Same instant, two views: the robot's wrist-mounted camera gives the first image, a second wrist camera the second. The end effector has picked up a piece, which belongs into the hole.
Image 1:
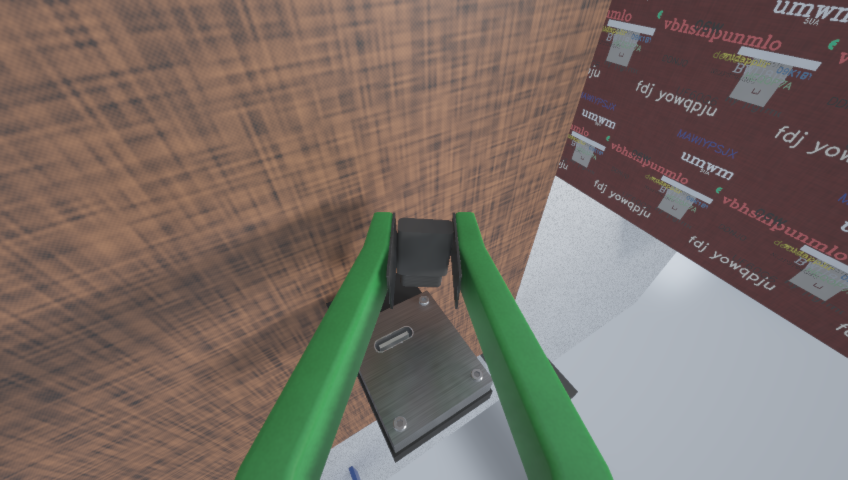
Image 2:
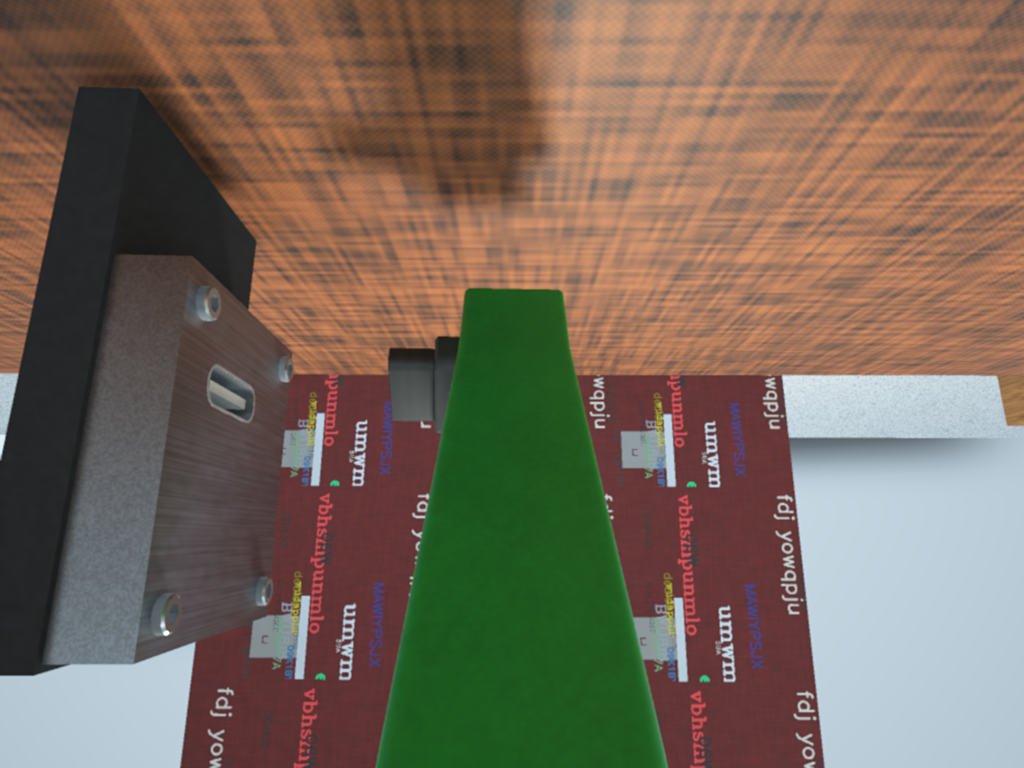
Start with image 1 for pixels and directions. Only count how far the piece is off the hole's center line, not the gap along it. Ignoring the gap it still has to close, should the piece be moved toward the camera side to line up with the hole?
Yes

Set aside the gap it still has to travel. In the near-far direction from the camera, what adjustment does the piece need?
Move it nearer the camera.

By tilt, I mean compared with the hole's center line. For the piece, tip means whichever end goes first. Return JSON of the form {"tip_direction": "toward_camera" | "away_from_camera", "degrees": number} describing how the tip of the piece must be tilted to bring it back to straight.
{"tip_direction": "away_from_camera", "degrees": 3}

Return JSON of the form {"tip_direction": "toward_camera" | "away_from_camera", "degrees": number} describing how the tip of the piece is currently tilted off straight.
{"tip_direction": "toward_camera", "degrees": 3}

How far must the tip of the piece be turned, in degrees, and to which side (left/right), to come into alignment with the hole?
3 degrees, right

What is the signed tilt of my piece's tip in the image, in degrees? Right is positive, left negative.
-3°

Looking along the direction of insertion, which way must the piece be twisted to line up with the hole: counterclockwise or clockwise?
counterclockwise

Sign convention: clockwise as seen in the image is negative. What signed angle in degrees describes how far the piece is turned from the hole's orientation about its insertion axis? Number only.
-31
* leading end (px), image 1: (420, 282)
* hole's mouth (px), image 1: (394, 338)
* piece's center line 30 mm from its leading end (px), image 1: (425, 234)
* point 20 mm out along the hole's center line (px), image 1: (391, 316)
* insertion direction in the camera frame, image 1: [-0.02, 0.72, 0.69]
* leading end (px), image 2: (390, 385)
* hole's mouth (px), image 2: (233, 395)
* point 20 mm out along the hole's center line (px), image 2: (346, 397)
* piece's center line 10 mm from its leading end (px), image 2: (438, 386)
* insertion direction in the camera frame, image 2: [-1.00, -0.01, -0.04]
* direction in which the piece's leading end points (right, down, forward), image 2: [-0.99, -0.01, -0.11]
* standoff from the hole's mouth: 25 mm
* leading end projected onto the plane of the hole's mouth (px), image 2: (272, 383)
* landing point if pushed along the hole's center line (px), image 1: (420, 311)

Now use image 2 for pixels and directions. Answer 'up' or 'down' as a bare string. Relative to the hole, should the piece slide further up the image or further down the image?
down

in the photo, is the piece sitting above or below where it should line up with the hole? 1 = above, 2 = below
1
